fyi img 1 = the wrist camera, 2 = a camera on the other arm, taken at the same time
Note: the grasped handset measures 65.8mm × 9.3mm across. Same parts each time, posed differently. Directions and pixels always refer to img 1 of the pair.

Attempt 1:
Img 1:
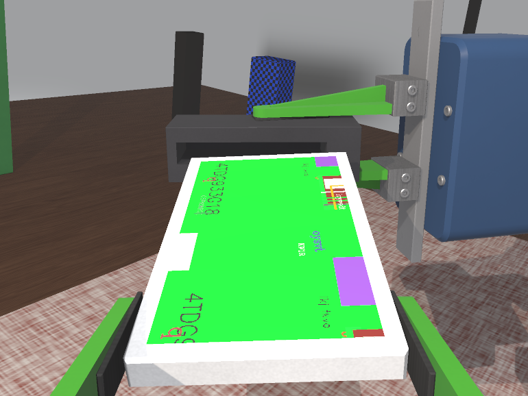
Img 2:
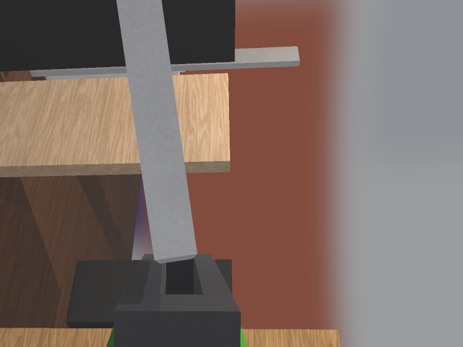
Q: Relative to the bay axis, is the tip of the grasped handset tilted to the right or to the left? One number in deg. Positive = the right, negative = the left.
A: 0

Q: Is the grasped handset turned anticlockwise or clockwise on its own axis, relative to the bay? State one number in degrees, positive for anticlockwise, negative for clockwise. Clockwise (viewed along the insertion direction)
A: 3

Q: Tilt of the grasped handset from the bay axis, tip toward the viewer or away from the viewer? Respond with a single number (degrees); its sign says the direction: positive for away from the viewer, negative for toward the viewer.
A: -8

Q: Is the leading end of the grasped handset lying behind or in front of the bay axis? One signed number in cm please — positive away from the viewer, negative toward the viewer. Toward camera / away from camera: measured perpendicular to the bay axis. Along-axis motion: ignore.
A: 0.21

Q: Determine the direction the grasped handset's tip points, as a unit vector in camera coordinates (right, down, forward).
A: [0.01, -0.42, 0.91]

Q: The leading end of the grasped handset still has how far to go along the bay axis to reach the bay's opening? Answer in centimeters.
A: 0.81 cm

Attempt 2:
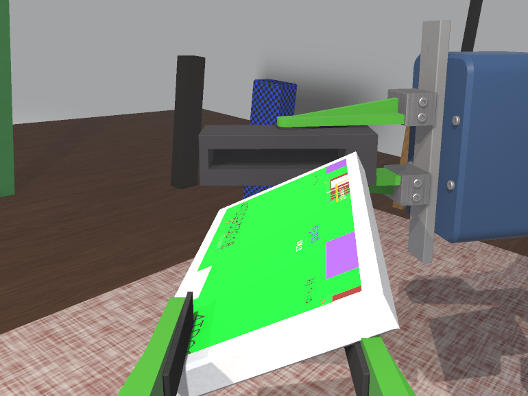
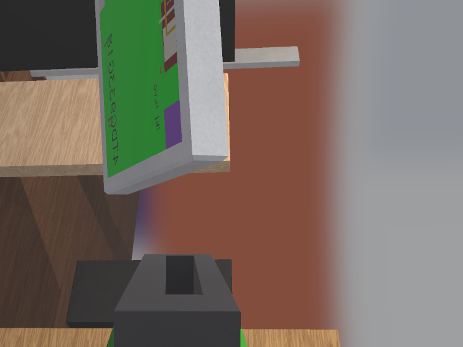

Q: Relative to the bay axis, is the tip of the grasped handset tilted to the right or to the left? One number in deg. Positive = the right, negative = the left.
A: 6

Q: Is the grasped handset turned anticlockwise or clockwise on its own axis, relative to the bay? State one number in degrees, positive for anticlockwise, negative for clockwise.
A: 26

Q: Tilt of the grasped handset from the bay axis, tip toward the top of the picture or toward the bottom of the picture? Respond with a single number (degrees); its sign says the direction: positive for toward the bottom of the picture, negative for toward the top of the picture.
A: -4

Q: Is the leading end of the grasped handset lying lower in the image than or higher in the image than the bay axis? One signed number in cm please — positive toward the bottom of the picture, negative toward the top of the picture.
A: 0.77

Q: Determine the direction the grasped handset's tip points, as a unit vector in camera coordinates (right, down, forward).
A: [0.11, -0.29, 0.95]

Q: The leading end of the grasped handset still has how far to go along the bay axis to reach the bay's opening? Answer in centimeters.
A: 2.66 cm
